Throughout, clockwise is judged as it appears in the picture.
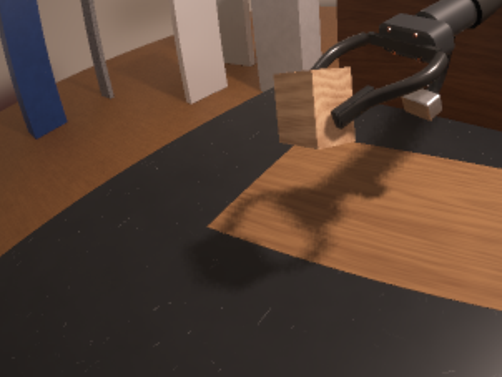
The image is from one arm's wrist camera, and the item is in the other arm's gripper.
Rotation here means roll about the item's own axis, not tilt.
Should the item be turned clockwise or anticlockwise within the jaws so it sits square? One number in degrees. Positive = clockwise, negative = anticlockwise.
15
